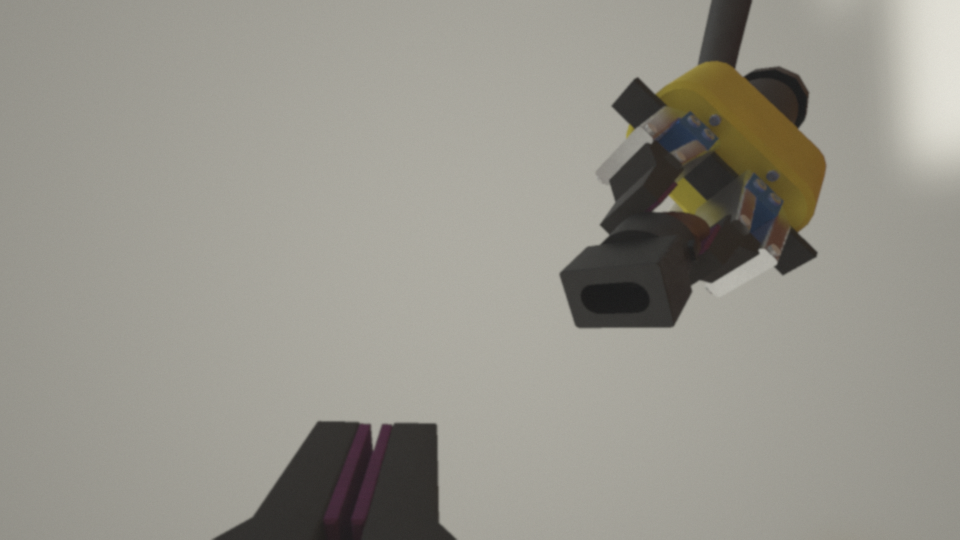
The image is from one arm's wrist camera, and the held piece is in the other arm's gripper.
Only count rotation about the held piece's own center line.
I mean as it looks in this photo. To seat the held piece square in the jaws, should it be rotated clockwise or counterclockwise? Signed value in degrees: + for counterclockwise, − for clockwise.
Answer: 31
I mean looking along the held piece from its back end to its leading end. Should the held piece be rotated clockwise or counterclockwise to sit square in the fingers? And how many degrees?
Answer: clockwise, 31°
